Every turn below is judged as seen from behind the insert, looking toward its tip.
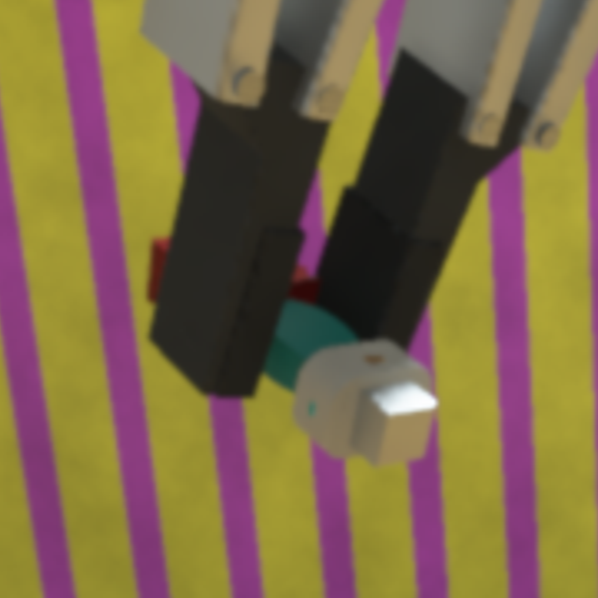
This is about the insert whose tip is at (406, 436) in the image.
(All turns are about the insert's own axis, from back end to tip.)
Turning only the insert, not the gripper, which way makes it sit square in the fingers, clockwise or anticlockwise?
Anticlockwise
